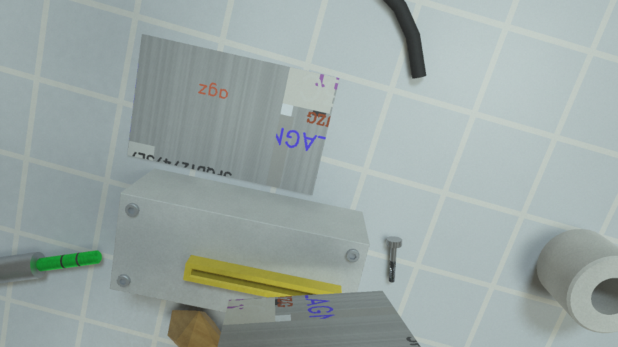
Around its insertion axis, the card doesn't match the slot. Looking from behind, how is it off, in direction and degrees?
Counter-clockwise by 14°
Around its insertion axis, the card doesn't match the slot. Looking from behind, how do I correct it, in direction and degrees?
Clockwise by 14°
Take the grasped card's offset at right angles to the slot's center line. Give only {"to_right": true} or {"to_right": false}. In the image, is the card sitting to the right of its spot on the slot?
{"to_right": true}
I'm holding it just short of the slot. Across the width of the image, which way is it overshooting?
To the right.
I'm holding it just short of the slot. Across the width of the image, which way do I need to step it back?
To the left.
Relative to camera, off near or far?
Near
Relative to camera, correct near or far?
Far
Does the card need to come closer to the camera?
No.
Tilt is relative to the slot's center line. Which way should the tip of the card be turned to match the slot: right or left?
Right
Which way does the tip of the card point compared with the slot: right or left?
Left
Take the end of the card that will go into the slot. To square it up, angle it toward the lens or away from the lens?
Toward the lens
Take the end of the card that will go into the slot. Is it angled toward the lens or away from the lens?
Away from the lens
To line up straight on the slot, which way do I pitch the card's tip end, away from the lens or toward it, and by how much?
Toward the lens, 10°
